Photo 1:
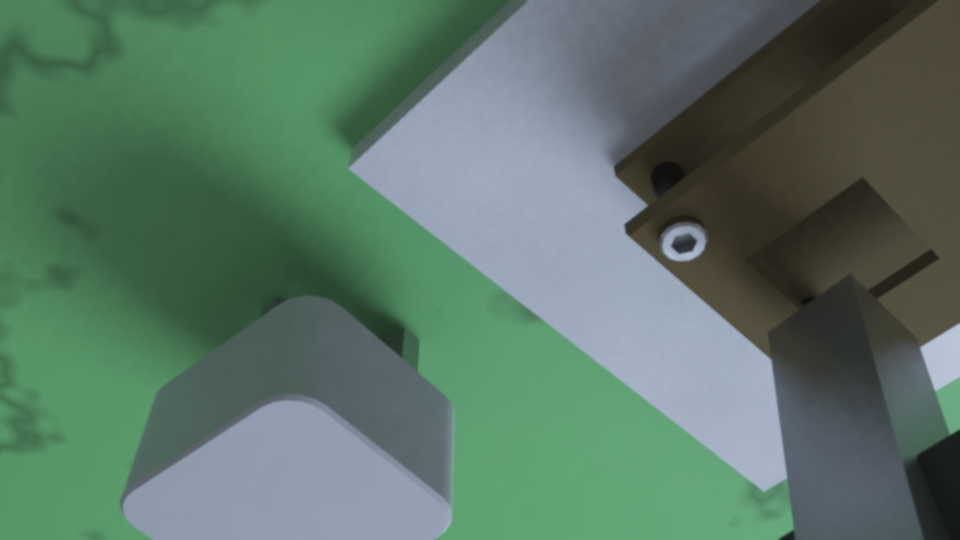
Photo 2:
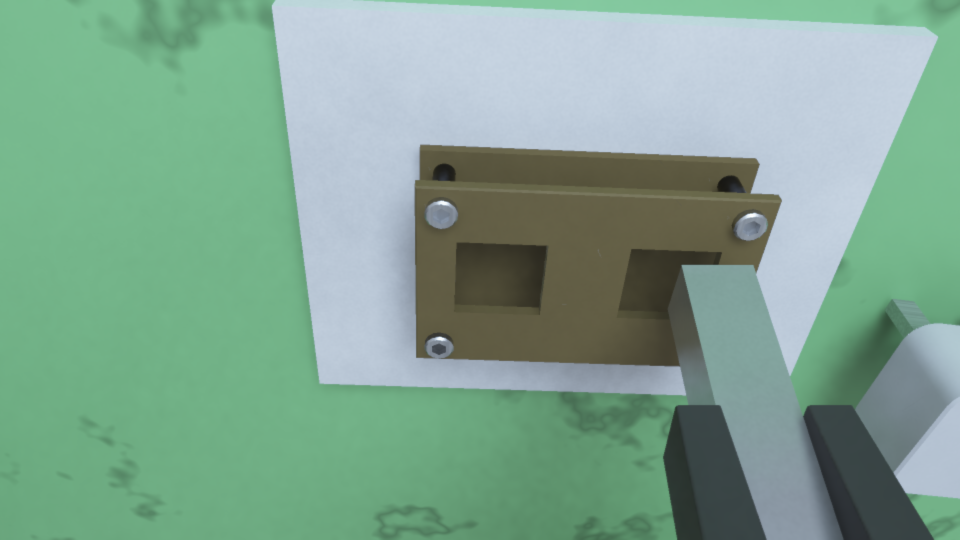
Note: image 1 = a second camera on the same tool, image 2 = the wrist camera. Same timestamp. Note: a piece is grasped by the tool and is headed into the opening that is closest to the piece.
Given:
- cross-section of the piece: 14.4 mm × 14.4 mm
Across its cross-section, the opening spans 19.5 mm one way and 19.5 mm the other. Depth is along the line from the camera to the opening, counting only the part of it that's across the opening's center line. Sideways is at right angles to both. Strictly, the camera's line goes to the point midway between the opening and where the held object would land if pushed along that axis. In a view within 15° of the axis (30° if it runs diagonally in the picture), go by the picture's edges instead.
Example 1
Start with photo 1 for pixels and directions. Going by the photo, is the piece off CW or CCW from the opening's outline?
It's off 3° CCW.
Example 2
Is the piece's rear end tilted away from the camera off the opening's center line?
no
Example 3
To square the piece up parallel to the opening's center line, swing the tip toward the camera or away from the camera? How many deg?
toward, 11°
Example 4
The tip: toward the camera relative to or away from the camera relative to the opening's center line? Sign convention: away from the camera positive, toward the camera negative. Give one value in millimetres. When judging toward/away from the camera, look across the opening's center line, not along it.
7.3
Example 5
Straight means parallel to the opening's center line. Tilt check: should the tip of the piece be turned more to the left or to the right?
left
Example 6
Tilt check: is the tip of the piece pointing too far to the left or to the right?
right
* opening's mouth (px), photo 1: [842, 259]
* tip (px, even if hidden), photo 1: [841, 332]
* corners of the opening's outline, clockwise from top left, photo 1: [745, 259], [862, 177], [940, 258], [824, 332]
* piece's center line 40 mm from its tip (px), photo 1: [887, 529]
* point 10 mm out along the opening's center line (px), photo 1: [862, 303]
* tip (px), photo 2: [708, 285]
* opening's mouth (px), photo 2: [667, 286]
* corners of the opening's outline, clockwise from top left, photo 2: [631, 248], [722, 252], [701, 320], [616, 317]
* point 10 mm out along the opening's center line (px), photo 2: [677, 316]
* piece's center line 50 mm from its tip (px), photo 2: [771, 520]
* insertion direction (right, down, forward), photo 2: [0.00, -0.61, 0.79]
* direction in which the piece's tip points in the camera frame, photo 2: [0.00, -0.76, 0.65]
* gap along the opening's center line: 6.4 mm
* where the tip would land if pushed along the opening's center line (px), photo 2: [700, 266]
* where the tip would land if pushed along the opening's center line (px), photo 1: [829, 304]
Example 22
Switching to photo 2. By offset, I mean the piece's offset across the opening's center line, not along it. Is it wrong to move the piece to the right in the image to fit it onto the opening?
Yes
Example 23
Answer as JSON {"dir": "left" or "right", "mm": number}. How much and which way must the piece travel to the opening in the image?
{"dir": "left", "mm": 8.0}
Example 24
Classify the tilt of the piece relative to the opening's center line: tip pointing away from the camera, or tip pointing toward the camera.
toward
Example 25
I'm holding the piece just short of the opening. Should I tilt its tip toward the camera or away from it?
Away from the camera.
